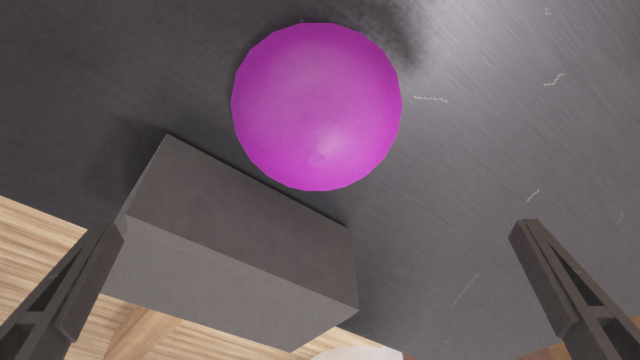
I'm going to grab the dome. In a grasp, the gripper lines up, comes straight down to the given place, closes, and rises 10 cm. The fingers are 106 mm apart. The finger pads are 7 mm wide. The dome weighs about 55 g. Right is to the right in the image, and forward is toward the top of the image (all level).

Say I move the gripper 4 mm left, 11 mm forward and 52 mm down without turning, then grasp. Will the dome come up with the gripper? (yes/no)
no

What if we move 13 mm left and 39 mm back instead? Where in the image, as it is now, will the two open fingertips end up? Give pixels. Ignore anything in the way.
[123, 306] and [433, 303]

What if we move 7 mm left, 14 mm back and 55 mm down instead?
[169, 149] and [429, 147]
